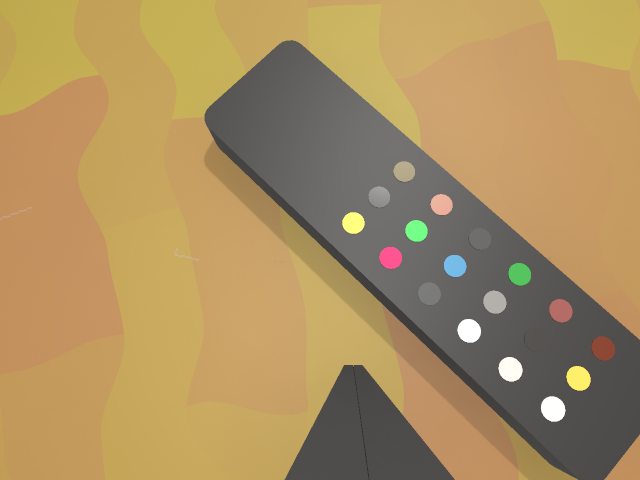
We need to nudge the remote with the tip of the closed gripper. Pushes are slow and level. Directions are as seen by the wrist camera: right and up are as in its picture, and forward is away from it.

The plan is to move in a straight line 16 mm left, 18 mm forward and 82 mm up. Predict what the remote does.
It slides, and turns clockwise by about 15° (seen from above).

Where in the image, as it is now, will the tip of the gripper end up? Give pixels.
(304, 138)

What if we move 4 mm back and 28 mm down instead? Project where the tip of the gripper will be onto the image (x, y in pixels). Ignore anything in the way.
(353, 473)
